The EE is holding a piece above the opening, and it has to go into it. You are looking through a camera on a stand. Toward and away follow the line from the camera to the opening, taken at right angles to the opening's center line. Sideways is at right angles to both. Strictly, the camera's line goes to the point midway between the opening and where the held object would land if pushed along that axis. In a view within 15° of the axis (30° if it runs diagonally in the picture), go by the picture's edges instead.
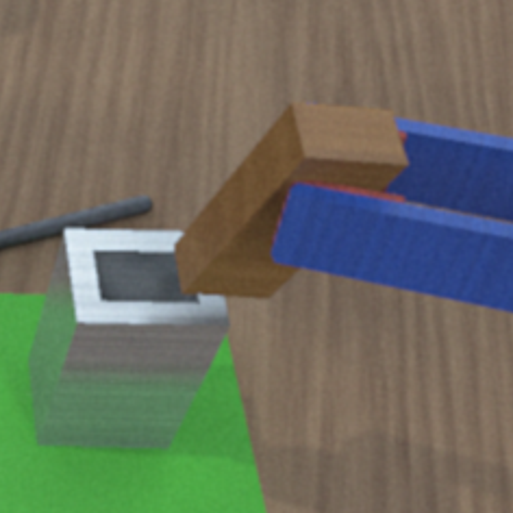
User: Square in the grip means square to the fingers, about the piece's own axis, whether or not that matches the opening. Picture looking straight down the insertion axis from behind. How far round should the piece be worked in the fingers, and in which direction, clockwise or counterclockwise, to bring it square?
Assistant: 23.8° clockwise

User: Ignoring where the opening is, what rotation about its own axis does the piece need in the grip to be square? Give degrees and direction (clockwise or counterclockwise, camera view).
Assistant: 23.8° clockwise

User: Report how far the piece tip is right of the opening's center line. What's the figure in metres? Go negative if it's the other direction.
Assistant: 0.0145

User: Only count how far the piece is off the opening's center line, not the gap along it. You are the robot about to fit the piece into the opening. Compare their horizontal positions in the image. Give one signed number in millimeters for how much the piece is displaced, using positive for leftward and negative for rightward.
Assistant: -14.5 mm

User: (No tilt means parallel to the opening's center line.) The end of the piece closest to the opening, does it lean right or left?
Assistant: It leans left.

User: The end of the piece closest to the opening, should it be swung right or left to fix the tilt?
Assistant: It should be swung right.

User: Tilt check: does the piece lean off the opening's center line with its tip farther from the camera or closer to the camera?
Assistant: farther

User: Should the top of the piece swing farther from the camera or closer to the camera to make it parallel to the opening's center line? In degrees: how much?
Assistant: farther, 3.4°
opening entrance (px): (145, 276)
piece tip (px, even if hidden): (218, 274)
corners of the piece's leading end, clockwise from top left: (177, 252), (251, 257), (259, 296), (184, 291)
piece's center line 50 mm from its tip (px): (333, 150)
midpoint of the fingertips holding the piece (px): (285, 179)
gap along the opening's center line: 0.0109 m
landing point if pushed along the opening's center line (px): (205, 302)
